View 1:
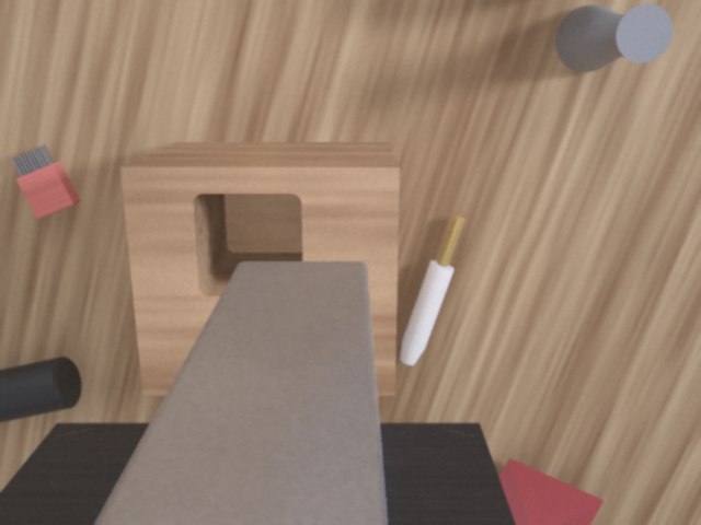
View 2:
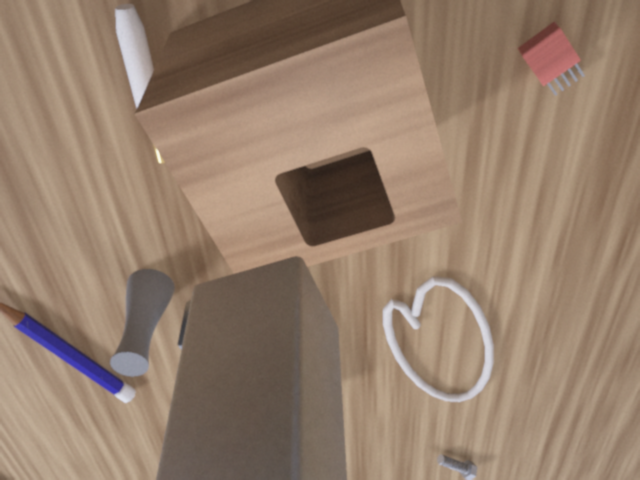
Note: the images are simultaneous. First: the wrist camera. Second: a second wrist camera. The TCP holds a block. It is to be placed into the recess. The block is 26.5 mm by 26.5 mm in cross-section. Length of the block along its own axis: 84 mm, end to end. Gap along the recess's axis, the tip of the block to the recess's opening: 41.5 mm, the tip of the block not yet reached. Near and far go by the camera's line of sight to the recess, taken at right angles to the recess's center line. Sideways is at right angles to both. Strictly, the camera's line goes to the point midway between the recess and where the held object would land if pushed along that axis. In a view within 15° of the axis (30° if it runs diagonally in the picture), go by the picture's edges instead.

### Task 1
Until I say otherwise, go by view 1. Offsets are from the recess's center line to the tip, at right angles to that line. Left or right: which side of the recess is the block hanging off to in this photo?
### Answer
right
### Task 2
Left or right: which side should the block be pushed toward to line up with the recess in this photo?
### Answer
left
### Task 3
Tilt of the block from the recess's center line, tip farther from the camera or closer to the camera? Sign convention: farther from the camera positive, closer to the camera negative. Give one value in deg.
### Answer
0
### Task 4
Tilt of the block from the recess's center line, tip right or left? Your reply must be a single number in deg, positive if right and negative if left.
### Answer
0
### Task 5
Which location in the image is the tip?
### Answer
(303, 322)
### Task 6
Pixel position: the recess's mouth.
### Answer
(249, 246)
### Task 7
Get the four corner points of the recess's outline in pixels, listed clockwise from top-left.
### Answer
(192, 193), (301, 193), (303, 296), (199, 296)
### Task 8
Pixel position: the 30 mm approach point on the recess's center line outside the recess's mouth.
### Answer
(229, 281)
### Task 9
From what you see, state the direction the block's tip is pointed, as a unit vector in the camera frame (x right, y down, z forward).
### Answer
[0.00, -0.29, 0.96]
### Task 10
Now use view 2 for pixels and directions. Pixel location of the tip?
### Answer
(268, 309)
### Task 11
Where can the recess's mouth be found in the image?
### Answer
(336, 199)
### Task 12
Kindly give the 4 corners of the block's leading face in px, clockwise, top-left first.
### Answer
(190, 285), (300, 253), (340, 330), (240, 356)
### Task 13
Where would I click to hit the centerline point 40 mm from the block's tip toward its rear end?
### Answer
(258, 467)
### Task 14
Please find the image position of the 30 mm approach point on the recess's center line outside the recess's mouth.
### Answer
(341, 271)
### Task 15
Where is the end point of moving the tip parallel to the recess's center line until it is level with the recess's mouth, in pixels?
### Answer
(274, 203)
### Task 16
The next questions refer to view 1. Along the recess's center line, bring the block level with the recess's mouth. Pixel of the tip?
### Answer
(313, 264)
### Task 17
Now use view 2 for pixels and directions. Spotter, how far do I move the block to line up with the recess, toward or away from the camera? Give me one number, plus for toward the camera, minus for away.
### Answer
+1 mm
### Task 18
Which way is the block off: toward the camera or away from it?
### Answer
Away from the camera, 1 mm.
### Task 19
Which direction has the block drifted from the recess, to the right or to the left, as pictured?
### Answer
It has drifted to the left.
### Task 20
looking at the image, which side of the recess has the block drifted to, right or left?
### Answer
left
